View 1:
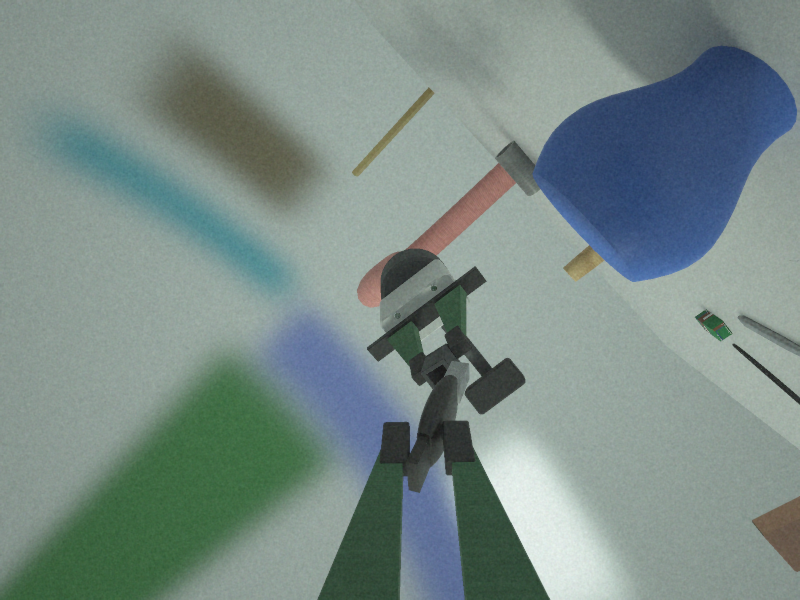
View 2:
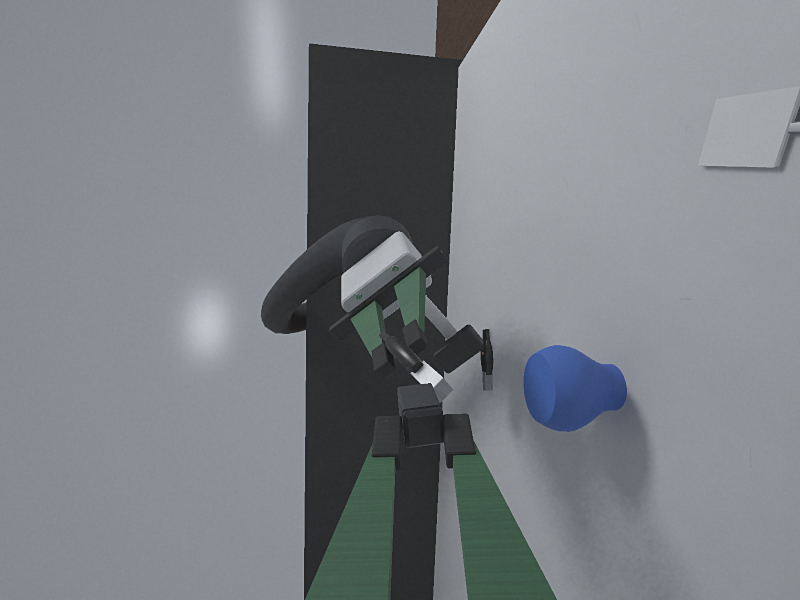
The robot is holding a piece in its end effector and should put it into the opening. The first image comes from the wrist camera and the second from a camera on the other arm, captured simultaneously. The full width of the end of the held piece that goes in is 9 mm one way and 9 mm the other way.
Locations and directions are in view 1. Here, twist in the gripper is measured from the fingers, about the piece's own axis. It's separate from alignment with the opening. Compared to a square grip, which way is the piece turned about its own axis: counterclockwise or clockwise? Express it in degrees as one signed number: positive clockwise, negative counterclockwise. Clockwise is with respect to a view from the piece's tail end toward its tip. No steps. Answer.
-2
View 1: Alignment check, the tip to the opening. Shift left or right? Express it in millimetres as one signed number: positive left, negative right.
10
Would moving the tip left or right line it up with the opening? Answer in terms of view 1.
left
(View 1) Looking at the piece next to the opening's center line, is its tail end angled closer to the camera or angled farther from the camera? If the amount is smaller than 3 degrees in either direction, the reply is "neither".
farther
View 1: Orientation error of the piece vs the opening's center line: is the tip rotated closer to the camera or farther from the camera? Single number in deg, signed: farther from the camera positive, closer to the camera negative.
-11
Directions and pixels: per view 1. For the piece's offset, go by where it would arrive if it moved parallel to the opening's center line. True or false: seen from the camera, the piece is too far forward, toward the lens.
True
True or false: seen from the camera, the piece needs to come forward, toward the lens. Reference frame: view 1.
False
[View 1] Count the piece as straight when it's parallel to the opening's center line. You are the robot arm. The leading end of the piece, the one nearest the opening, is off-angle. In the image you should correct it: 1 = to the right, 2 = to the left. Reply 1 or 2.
2
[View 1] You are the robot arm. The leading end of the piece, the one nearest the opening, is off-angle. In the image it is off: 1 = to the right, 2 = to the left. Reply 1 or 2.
1
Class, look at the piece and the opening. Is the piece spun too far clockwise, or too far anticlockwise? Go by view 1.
clockwise
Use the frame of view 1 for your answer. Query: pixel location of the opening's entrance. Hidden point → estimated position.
[440, 377]
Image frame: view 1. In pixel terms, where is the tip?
[460, 369]
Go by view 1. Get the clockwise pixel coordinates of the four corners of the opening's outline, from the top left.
[426, 374], [442, 364], [454, 379], [438, 389]
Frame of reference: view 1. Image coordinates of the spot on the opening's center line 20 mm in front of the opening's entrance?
[437, 395]
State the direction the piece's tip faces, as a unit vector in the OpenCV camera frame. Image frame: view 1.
[0.35, -0.39, 0.85]
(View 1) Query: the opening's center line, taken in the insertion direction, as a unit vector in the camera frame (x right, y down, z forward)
[0.16, -0.25, 0.96]
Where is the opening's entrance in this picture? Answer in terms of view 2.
[415, 400]
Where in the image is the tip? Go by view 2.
[441, 390]
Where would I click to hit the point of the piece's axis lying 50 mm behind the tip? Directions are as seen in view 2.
[401, 352]
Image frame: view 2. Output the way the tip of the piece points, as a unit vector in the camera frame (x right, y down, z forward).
[0.38, 0.23, -0.90]
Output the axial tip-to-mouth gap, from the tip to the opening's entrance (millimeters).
4 mm
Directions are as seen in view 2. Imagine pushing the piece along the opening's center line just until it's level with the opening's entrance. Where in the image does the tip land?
[443, 395]
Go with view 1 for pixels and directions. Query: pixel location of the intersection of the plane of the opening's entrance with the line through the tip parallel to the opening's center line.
[461, 365]
